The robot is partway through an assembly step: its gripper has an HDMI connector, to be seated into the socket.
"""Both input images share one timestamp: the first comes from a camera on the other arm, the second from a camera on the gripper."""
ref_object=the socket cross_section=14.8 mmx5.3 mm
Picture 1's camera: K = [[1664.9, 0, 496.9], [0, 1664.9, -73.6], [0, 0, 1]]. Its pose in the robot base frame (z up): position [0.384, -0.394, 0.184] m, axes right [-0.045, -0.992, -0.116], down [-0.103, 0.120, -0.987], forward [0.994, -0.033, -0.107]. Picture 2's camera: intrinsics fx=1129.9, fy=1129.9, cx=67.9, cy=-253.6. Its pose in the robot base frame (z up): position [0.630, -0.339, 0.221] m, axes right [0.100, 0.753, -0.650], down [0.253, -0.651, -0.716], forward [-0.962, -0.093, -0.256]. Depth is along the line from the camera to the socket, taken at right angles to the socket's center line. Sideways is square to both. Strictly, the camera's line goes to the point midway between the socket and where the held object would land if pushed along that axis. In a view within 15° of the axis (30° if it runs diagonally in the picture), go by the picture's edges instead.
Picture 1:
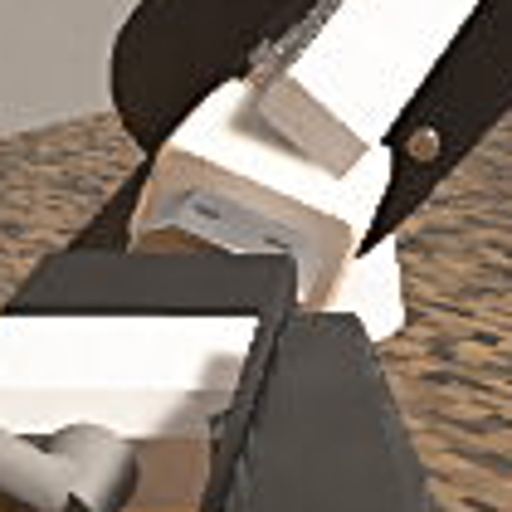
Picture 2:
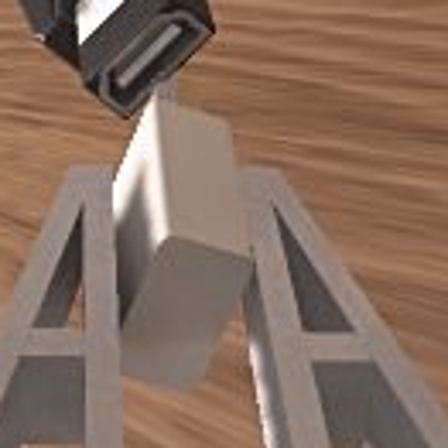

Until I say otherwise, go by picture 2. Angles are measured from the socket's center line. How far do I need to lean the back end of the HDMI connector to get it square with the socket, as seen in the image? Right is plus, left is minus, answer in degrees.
2°
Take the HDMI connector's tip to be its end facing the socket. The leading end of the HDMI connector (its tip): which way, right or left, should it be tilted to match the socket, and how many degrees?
Left, 2°
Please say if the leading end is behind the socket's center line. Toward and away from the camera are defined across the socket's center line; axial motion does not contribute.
yes
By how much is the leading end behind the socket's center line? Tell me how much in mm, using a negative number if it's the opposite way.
2
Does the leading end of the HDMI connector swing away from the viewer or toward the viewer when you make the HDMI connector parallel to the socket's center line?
away
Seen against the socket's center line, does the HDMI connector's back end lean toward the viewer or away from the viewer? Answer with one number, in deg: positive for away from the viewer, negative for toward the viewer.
2
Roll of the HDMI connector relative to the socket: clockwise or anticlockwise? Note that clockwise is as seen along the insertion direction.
anticlockwise
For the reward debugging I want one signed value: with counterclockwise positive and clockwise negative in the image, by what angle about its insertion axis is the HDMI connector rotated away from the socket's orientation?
23°
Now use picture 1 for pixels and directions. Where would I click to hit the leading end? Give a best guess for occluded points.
(219, 271)
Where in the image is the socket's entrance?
(171, 307)
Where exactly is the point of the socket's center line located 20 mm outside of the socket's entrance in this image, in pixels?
(220, 213)
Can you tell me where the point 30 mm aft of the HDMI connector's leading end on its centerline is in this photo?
(291, 159)
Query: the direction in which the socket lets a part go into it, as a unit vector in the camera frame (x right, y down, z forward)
[-0.01, 0.16, -0.99]
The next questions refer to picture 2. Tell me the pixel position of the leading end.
(158, 122)
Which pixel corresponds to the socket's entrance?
(148, 59)
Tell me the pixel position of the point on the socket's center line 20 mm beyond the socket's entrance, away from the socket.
(164, 150)
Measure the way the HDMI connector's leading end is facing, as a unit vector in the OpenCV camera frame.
[0.01, -0.30, 0.95]
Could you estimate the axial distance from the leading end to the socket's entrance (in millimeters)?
11 mm
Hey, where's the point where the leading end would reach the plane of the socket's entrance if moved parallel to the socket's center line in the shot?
(150, 73)
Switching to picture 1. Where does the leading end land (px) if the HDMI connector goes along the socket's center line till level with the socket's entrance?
(191, 329)
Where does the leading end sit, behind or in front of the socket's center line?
behind
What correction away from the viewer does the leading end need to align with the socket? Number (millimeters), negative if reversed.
-1
